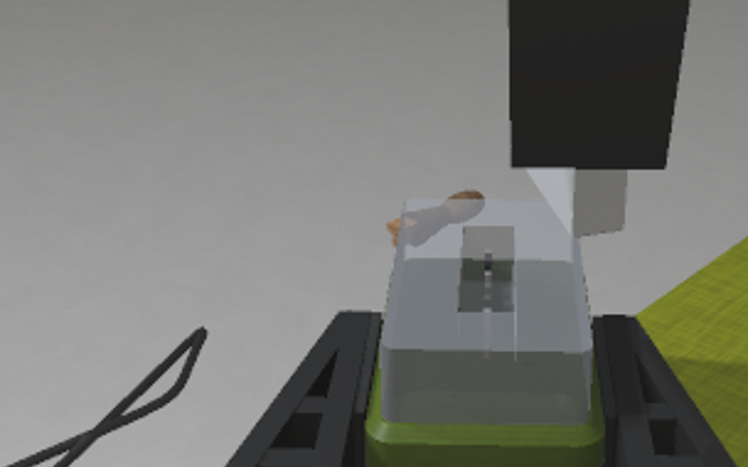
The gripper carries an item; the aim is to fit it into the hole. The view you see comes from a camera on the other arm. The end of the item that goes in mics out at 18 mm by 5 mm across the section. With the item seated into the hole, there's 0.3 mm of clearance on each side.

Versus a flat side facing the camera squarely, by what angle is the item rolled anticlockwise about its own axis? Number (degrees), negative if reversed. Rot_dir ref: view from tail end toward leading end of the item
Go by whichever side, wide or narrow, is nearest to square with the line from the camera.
+21
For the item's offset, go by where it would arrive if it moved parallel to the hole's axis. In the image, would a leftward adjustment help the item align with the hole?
Yes
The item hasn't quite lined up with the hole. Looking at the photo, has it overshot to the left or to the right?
It has overshot to the right.
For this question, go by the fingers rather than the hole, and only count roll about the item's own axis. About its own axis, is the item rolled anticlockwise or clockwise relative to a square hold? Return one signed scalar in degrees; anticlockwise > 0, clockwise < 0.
+17
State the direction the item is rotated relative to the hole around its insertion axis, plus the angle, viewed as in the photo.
counterclockwise, 17°
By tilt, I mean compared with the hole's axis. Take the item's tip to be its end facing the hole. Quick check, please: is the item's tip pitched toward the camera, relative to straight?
No
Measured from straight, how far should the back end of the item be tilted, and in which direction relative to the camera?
5°, away from the camera
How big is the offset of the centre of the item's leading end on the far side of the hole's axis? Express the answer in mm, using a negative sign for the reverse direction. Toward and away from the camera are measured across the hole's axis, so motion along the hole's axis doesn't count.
-5.5
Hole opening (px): (488, 266)
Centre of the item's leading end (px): (563, 188)
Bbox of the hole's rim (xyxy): [457, 225, 516, 312]
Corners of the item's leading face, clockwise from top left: (509, 149), (556, 143), (623, 232), (571, 240)
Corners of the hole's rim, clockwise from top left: (463, 225), (514, 226), (516, 312), (457, 311)
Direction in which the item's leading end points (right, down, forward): [-0.02, 0.92, 0.38]
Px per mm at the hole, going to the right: 9.7
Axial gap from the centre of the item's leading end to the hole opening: 11.4 mm
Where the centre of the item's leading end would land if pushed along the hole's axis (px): (559, 295)
